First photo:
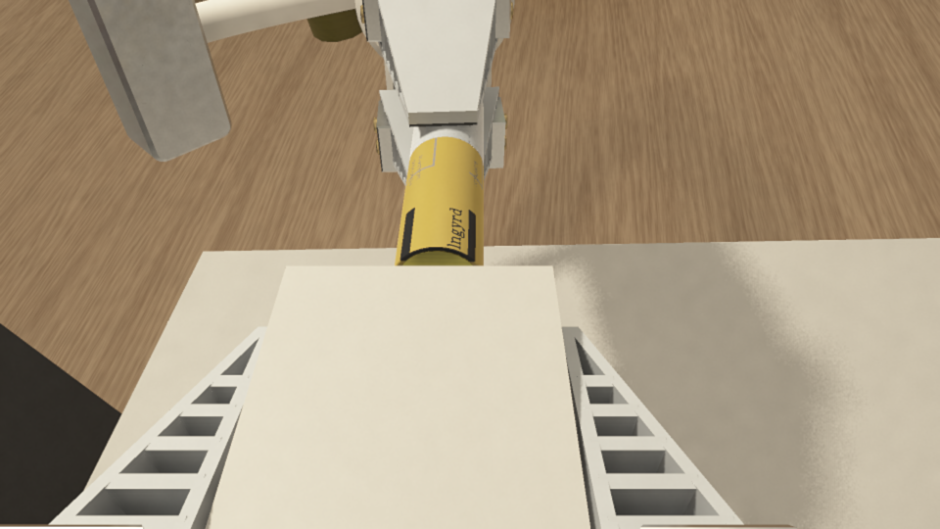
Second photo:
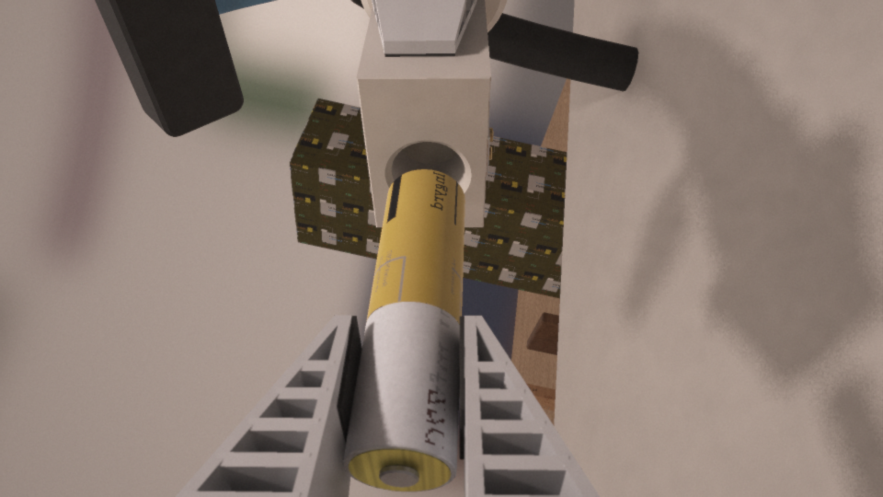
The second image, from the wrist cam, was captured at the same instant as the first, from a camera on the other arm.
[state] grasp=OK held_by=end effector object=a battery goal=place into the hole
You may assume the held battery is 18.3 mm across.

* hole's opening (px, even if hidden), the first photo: [447, 322]
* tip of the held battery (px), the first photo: [438, 280]
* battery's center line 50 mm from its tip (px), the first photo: [448, 139]
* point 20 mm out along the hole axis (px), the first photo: [449, 250]
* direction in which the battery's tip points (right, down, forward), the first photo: [-0.02, 0.71, -0.71]
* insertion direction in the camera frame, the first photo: [0.00, 0.68, -0.73]
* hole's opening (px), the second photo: [428, 175]
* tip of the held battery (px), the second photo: [426, 198]
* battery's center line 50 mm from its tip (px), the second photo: [407, 388]
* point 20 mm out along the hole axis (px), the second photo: [425, 231]
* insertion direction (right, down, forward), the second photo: [0.02, -0.72, 0.70]
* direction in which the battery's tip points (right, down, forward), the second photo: [0.05, -0.73, 0.68]
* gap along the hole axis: 11.1 mm
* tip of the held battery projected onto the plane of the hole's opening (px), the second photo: [428, 169]
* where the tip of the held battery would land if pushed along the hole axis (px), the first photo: [436, 322]

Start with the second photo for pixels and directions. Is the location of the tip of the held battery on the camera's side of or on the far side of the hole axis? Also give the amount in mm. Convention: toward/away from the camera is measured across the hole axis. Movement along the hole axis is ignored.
camera's side, 2.1 mm

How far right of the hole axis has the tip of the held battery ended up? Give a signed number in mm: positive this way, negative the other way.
-0.1

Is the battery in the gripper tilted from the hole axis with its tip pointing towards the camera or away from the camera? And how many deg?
towards, 1°
